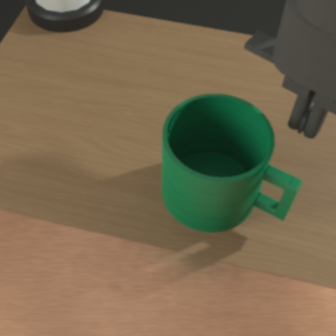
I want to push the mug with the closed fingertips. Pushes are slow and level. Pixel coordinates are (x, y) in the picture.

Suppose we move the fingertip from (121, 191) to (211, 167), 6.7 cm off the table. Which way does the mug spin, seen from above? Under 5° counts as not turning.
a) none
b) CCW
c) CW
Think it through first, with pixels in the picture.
In the picture, it goes mostly right.
The center of mass is at (218, 172). Projected to the push's height, it's at (223, 146).
The push's line passes below the center of mass.
Pushing right, below the center of mass, turns it counterclockwise.
Answer: b
